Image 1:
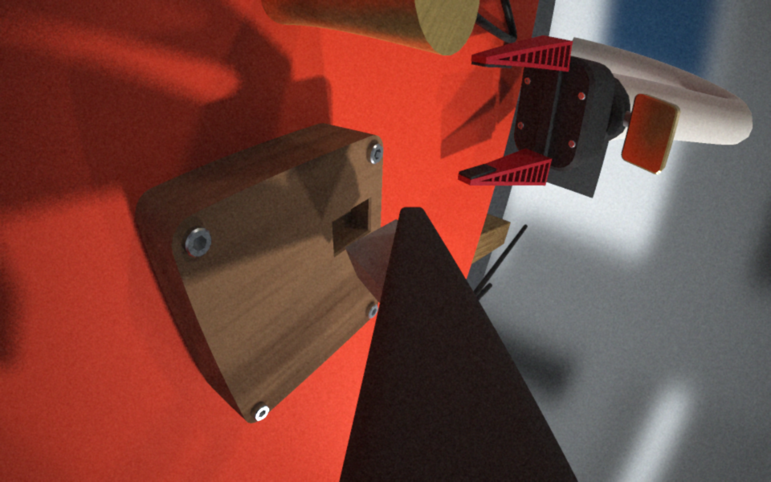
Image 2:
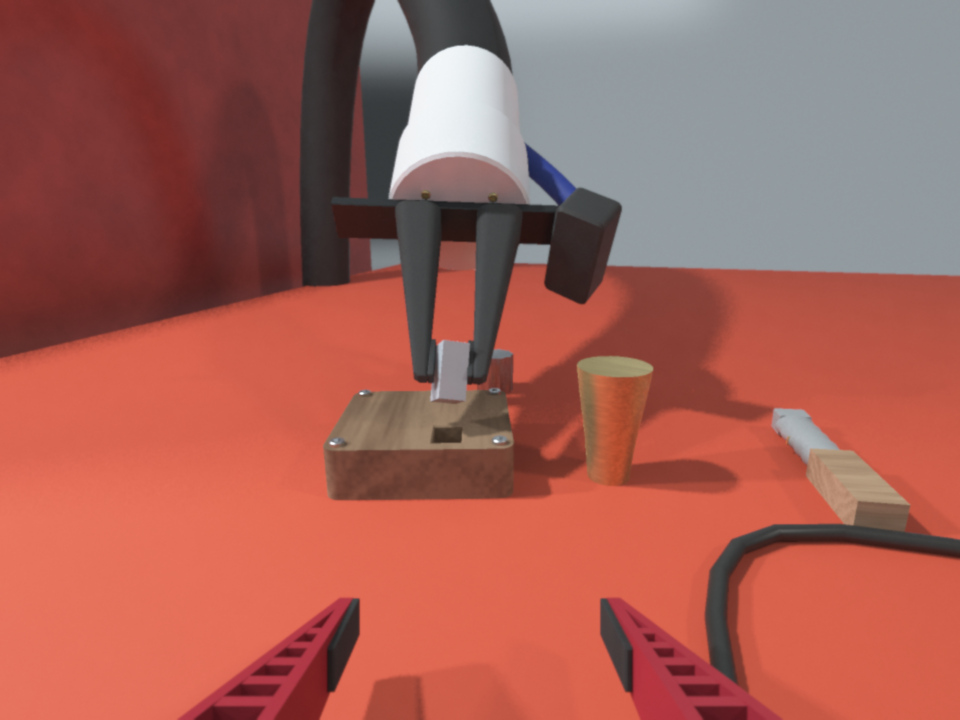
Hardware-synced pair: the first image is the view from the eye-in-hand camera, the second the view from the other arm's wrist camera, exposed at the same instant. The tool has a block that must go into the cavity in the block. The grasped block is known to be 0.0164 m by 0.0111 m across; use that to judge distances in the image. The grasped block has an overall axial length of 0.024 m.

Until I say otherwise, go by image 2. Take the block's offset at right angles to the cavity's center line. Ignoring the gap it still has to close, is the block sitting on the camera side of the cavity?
No

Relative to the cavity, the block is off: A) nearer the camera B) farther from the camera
B

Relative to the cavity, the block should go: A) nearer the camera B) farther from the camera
A

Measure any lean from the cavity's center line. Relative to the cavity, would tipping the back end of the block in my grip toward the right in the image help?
No

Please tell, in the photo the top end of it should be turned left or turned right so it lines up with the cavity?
left

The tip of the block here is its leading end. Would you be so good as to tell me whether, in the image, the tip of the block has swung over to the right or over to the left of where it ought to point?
It has swung 6° over to the left.

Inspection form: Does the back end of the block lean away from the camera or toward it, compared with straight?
The back end leans 26° away from the camera.

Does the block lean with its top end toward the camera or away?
away

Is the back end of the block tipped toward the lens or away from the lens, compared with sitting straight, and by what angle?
Away from the lens, 26°
